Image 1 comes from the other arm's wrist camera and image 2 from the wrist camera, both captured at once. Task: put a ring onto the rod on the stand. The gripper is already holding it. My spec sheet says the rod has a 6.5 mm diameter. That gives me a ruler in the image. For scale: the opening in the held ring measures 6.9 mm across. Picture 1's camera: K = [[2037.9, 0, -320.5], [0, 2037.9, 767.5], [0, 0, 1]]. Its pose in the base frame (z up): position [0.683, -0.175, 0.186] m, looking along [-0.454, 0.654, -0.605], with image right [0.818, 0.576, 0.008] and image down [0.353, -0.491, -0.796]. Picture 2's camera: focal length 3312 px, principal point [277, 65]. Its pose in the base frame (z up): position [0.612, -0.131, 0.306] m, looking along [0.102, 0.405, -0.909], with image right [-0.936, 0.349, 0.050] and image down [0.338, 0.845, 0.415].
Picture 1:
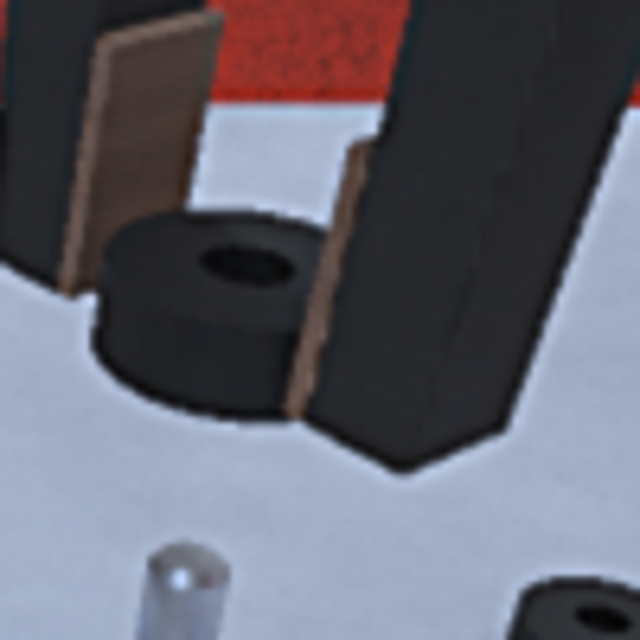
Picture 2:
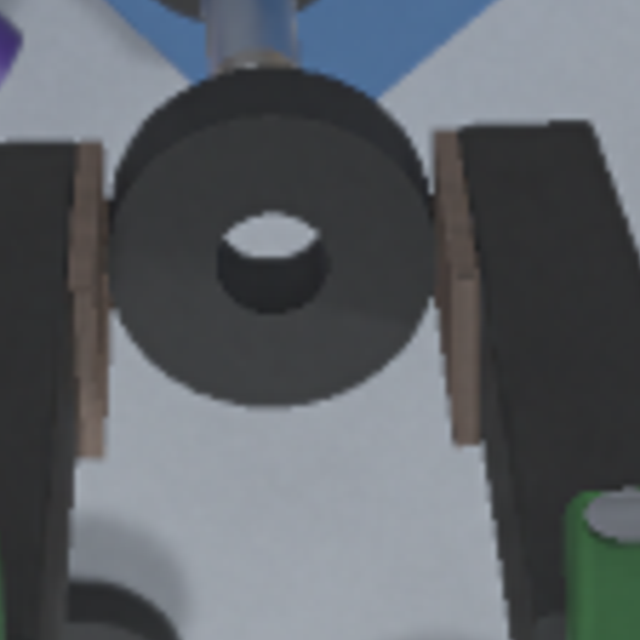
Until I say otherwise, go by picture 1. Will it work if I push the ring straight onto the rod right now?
Yes. It's lined up and straight, so push it straight on.
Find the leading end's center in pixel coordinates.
[228, 359]
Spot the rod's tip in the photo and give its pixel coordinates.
[191, 557]
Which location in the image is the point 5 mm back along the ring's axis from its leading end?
[241, 296]
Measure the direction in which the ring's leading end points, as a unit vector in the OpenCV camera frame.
[-0.03, 0.78, 0.62]
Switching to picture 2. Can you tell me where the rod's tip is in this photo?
[258, 96]
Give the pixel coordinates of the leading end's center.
[270, 210]
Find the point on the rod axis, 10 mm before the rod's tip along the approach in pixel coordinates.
[265, 161]
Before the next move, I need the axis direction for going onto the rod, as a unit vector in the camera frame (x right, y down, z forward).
[-0.05, -0.41, 0.91]
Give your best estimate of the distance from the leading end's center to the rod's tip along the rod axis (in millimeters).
17.0 mm
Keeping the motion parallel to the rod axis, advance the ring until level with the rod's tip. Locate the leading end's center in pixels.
[258, 96]
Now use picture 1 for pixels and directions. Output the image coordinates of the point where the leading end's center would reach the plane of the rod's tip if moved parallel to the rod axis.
[191, 557]
